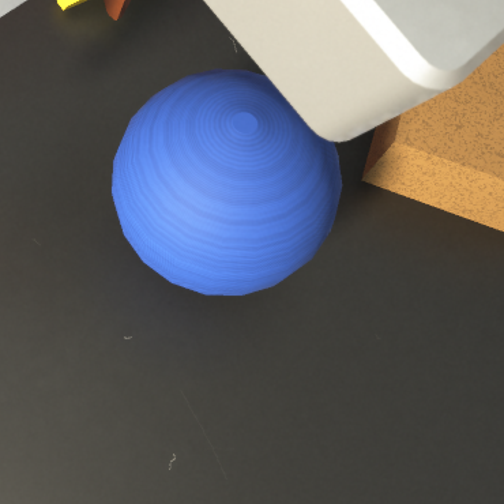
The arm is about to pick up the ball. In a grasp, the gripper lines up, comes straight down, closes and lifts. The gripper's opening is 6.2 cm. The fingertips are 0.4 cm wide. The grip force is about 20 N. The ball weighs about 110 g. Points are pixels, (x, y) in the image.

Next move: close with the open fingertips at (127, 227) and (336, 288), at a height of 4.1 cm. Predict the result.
A finger hits the ball on the way in.
